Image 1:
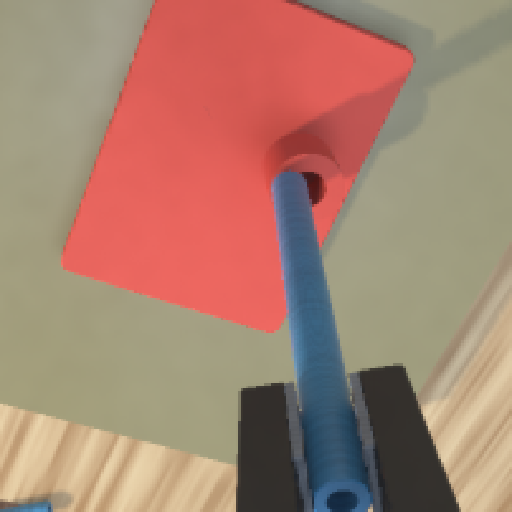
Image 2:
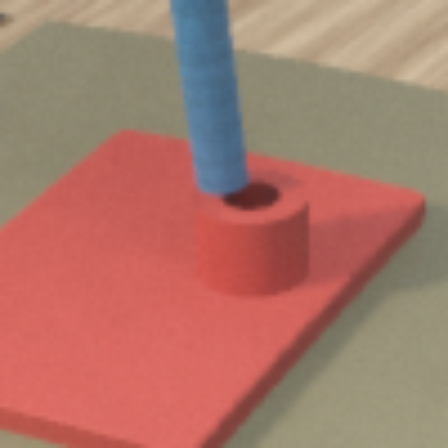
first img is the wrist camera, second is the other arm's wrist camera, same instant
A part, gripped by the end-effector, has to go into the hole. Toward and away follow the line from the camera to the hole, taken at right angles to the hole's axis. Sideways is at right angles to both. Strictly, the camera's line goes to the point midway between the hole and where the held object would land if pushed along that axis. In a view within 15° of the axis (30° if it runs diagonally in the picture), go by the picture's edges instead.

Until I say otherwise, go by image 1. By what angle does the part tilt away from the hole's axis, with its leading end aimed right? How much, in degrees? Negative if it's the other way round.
4

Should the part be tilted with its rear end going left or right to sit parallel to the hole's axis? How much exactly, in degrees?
Right, 4°

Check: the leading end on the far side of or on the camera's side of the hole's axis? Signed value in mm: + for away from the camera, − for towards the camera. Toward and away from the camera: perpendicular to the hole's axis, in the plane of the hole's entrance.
-3.5

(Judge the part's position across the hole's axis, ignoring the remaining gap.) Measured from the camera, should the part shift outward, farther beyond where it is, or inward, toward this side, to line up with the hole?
Outward

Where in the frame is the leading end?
(289, 186)

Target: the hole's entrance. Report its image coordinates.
(306, 189)

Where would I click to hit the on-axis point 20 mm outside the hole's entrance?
(319, 221)

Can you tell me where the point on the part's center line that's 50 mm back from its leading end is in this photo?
(305, 283)

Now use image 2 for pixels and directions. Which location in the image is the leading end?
(222, 181)

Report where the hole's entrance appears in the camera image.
(250, 195)

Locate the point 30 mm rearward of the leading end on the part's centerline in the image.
(203, 41)

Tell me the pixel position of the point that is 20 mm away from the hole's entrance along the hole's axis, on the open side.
(247, 102)

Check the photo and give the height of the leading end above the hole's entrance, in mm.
2.0 mm

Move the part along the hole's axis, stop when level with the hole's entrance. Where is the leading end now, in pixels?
(223, 190)

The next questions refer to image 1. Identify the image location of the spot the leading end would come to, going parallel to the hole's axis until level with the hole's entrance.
(288, 184)
